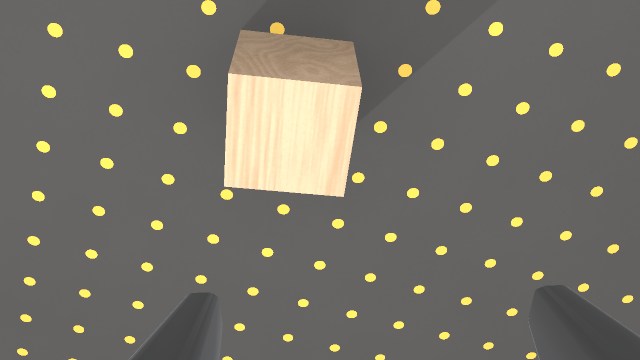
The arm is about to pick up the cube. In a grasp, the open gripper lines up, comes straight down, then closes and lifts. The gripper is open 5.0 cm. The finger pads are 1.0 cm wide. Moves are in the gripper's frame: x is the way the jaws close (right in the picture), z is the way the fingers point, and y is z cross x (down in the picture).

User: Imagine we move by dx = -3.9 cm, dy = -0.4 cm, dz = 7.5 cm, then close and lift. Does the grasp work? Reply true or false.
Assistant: false
